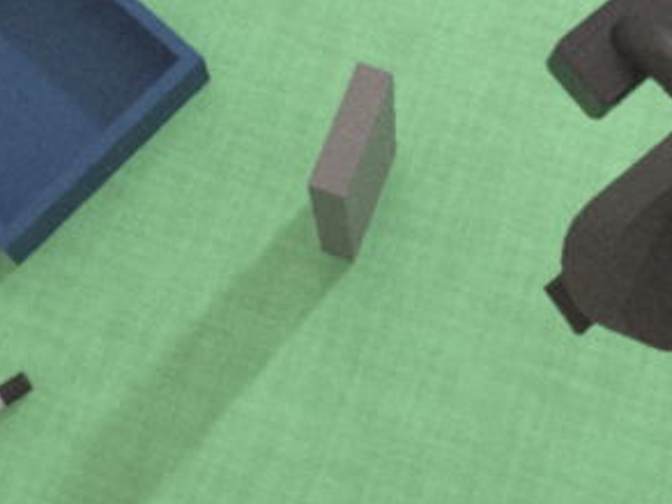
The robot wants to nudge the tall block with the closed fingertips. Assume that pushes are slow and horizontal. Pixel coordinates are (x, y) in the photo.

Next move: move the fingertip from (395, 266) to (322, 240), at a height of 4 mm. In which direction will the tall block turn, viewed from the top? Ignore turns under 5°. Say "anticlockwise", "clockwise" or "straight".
clockwise
